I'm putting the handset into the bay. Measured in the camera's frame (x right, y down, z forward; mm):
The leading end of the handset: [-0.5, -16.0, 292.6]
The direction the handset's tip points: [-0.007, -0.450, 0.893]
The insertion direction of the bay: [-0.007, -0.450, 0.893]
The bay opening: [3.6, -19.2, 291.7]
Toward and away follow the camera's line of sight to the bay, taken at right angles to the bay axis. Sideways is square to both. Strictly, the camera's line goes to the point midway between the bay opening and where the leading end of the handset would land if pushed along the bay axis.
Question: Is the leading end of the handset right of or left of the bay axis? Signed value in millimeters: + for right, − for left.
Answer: -4.2
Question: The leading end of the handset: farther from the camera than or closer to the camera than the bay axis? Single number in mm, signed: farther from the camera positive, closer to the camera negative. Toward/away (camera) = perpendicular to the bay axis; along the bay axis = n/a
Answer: 3.2
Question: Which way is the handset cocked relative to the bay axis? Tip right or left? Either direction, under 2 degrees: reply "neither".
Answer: neither
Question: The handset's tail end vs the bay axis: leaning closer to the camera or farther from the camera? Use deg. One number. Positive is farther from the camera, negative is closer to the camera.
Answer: 0
